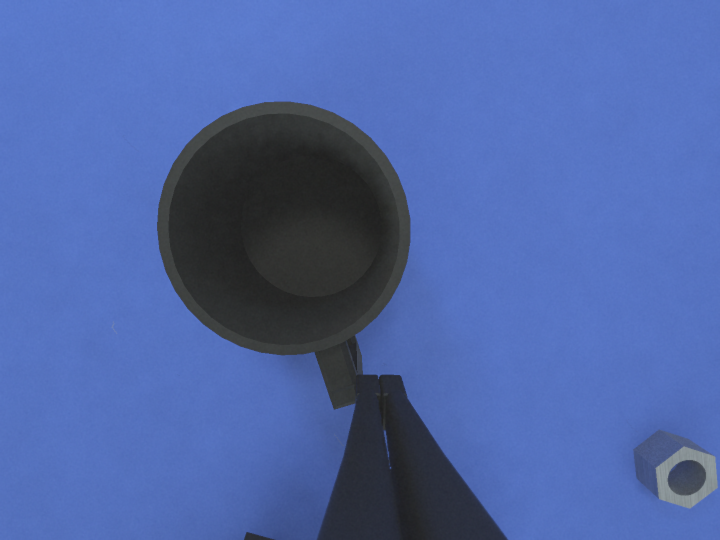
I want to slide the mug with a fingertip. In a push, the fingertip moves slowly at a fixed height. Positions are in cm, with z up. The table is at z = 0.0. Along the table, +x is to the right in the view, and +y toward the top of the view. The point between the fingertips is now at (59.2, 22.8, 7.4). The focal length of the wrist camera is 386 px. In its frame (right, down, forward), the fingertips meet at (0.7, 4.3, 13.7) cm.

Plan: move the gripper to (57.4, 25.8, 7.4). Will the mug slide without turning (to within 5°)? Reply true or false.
true

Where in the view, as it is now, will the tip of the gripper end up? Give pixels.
(326, 307)

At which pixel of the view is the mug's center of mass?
(308, 242)

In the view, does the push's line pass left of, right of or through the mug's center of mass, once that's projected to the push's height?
Through it
